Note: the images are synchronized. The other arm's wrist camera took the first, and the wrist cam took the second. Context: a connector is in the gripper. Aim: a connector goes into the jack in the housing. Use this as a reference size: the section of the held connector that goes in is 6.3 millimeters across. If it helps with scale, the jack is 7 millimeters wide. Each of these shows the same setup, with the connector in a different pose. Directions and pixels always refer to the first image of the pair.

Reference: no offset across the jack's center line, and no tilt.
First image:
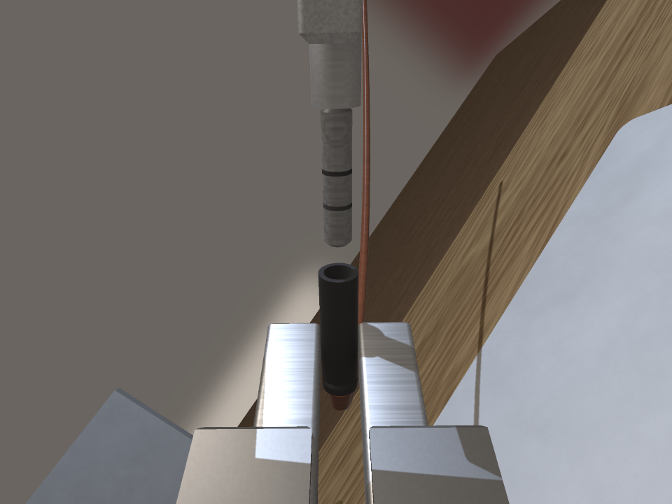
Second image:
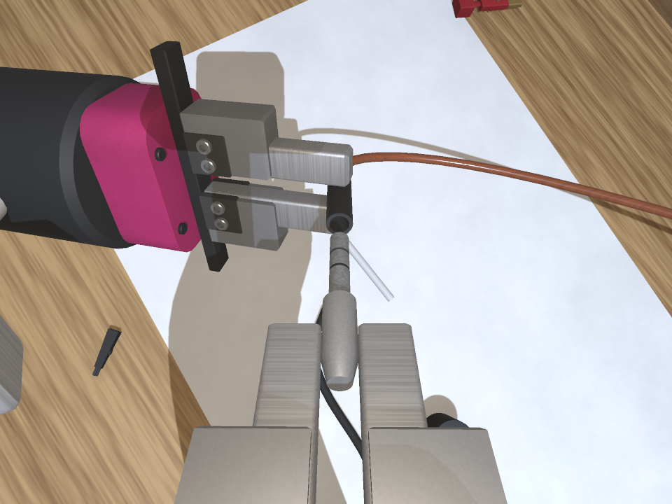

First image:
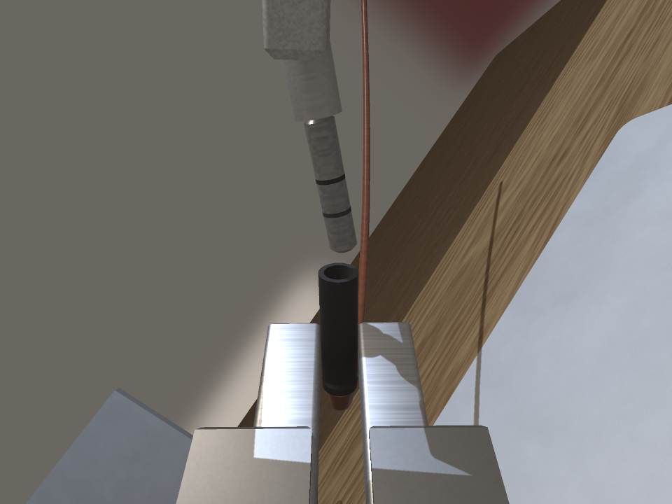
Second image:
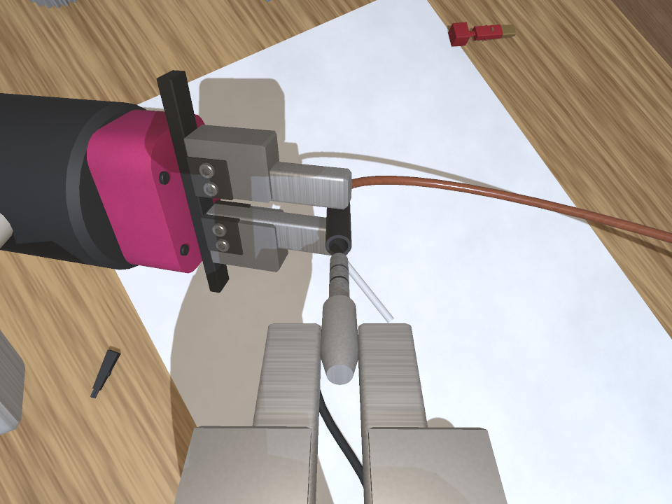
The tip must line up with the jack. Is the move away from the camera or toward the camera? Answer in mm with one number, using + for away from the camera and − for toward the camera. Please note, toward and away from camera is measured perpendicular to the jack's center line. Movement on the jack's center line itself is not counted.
-0.2

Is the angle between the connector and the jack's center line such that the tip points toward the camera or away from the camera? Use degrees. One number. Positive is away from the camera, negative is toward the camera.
0

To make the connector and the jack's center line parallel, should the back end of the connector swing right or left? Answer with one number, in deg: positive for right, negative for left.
+10

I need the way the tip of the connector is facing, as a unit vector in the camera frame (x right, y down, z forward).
[0.19, 0.88, 0.44]

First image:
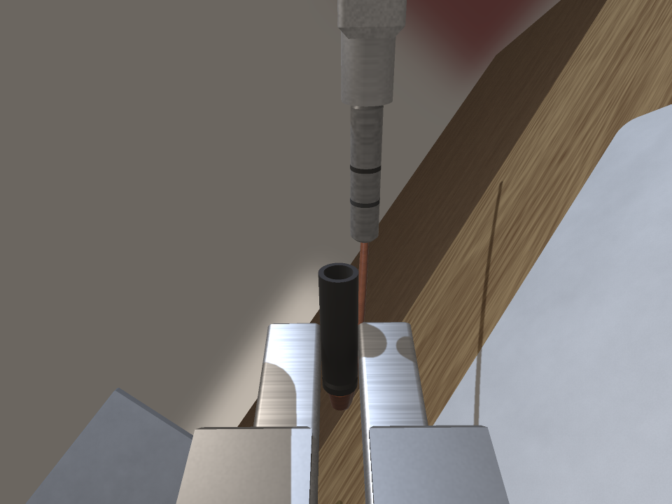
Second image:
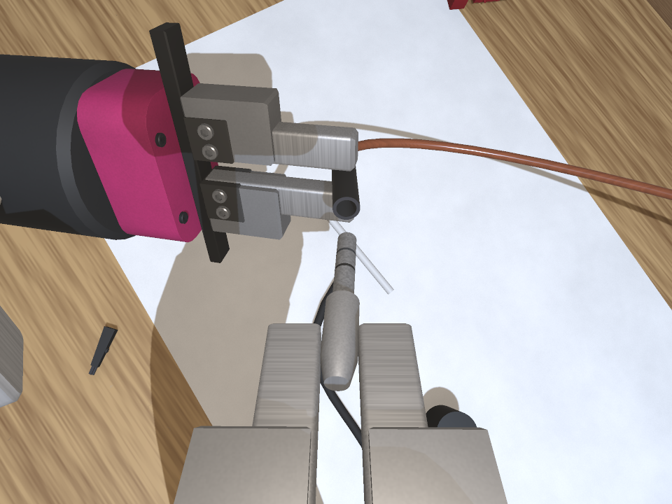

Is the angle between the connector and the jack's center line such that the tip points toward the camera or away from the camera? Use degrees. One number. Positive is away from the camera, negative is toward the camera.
+5

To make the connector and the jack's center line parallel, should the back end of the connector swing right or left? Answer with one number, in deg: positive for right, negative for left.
0

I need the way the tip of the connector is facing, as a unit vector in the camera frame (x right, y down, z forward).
[0.02, 0.85, 0.53]

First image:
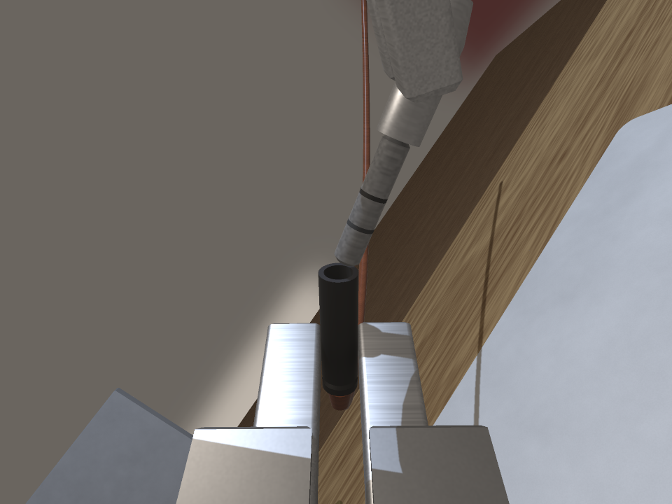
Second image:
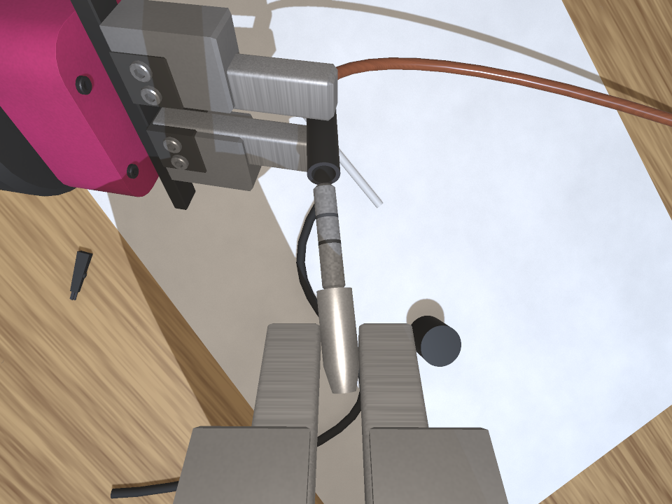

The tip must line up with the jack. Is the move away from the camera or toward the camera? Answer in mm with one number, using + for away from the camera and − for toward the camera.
+0.1

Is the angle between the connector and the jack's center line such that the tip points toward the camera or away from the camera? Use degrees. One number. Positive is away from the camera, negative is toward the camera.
-4

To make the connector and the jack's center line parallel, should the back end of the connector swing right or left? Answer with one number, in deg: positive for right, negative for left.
-21

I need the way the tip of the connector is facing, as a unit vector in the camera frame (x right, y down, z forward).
[-0.35, 0.86, 0.38]
